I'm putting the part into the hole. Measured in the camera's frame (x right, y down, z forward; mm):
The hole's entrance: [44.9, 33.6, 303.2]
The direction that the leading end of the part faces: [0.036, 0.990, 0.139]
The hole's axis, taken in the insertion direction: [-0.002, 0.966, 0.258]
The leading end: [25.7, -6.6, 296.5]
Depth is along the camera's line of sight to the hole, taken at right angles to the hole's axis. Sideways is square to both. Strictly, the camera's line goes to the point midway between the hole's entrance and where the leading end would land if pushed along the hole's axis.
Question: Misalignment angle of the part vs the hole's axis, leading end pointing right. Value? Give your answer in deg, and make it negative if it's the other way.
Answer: 3
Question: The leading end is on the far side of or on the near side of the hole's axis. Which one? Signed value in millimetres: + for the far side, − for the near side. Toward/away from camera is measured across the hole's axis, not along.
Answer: 2
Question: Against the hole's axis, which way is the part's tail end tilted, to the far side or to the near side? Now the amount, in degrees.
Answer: 7° to the far side
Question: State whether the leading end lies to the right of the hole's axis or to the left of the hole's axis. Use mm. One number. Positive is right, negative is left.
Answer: -20
